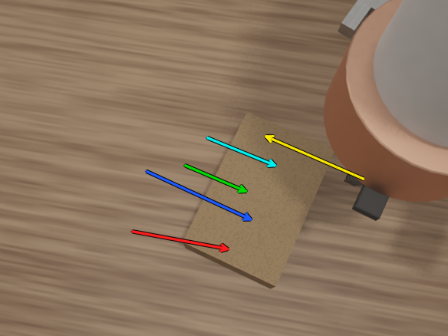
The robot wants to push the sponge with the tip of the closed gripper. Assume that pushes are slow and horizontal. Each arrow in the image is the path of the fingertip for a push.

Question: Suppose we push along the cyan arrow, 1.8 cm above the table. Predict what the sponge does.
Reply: It slides, and turns clockwise by about 25° (seen from above).
